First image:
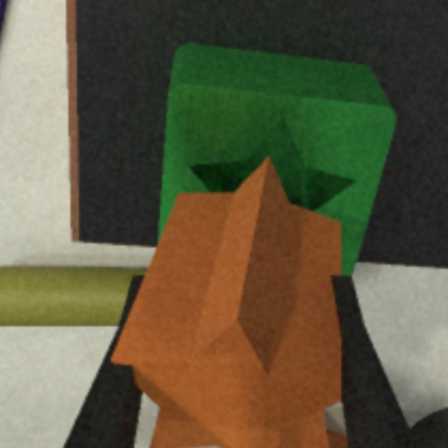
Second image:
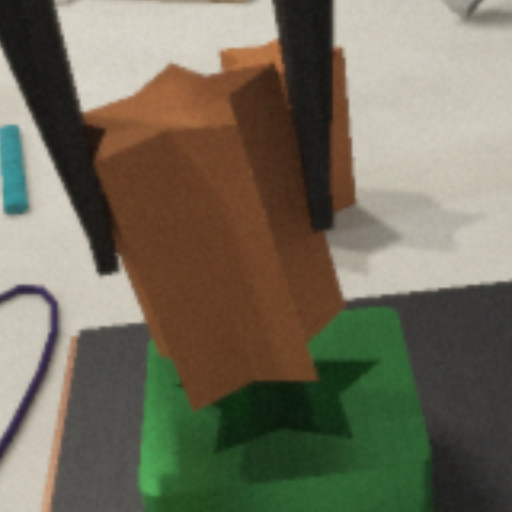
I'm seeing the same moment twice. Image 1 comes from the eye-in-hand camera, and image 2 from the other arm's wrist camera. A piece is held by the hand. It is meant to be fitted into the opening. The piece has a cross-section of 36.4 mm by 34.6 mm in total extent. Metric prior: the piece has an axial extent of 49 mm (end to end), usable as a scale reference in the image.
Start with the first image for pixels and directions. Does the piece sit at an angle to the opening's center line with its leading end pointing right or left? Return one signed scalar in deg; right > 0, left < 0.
+9
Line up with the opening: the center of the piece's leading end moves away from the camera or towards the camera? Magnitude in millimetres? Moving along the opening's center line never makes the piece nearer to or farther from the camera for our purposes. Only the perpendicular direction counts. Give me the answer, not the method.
0.7 mm towards
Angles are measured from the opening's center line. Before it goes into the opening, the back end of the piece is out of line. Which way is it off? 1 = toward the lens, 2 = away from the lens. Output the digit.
1
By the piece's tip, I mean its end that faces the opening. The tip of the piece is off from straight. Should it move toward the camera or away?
toward
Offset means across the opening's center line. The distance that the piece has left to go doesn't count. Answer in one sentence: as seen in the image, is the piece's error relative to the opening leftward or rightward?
Its error is leftward.
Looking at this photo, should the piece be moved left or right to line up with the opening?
It should be moved right.
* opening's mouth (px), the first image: [269, 196]
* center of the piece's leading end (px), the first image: [256, 229]
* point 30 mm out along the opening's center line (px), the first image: [280, 279]
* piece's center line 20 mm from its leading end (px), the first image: [245, 287]
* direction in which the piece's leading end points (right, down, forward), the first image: [0.09, -0.53, 0.85]
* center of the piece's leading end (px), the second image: [253, 347]
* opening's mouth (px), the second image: [279, 391]
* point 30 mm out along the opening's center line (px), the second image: [260, 253]
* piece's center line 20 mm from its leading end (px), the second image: [220, 255]
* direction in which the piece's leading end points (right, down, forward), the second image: [0.23, 0.79, 0.57]
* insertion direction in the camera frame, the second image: [0.07, 0.82, 0.57]
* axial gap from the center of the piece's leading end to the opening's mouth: 11.6 mm
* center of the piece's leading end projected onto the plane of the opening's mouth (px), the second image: [260, 398]
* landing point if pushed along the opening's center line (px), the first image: [253, 200]
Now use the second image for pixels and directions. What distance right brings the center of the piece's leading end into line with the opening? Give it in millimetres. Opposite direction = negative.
+3.7
